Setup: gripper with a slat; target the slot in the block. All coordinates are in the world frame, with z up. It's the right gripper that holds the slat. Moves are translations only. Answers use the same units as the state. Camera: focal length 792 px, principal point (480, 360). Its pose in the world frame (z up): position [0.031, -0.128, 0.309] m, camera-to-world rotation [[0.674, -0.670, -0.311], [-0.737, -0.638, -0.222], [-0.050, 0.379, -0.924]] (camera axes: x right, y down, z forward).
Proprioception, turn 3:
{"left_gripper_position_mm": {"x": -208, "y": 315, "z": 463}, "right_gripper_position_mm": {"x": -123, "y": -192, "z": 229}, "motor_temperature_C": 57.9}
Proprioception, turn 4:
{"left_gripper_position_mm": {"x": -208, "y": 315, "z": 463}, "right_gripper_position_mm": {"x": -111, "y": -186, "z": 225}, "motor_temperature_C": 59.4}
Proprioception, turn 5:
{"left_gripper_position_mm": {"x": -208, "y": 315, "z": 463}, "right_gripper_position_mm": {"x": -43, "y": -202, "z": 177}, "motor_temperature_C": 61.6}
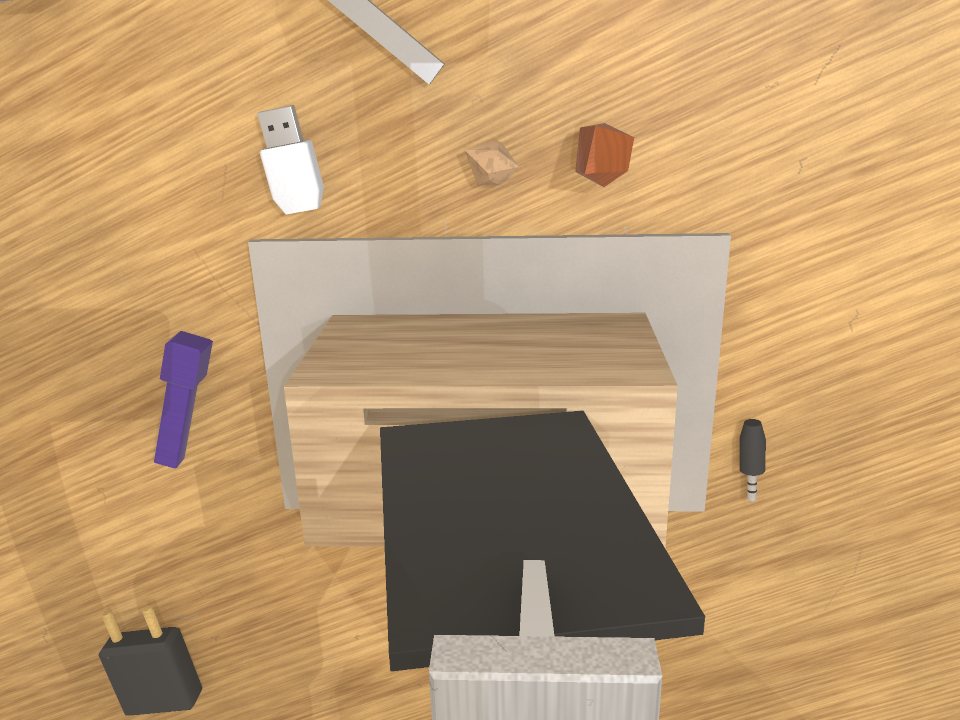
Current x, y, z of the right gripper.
{"x": -43, "y": -202, "z": 177}
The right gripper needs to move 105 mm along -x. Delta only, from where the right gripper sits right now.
{"x": -105, "y": 0, "z": 0}
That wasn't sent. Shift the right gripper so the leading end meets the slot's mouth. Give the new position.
{"x": -47, "y": -198, "z": 171}
